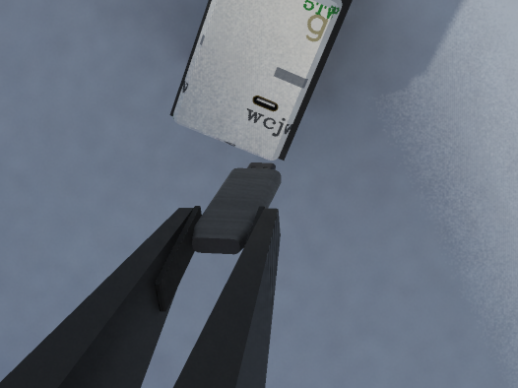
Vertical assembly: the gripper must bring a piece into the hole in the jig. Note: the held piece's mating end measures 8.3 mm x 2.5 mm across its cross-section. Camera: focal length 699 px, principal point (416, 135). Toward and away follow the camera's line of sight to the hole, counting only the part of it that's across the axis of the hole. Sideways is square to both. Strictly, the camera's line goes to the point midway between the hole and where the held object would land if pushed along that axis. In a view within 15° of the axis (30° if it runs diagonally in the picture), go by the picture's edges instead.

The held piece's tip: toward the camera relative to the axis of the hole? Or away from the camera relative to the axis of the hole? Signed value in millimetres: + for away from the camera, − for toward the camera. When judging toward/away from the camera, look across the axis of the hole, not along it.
0.7
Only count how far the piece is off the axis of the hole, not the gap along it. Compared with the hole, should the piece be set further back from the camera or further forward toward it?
Further forward
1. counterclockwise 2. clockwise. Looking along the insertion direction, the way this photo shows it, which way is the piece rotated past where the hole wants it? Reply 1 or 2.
1
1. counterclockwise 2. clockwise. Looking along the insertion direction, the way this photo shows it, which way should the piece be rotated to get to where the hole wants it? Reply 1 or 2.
2
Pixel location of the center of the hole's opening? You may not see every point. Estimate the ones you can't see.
(265, 103)
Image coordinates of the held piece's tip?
(262, 166)
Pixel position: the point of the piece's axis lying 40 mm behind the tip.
(221, 235)
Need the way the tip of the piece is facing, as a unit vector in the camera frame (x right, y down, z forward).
[0.06, -0.40, 0.91]
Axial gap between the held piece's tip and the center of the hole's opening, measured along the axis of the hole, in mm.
38.9 mm
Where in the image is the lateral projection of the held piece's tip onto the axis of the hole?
(239, 153)
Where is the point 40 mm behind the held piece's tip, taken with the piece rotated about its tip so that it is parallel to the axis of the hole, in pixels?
(229, 239)
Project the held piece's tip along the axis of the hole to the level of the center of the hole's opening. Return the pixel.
(285, 114)
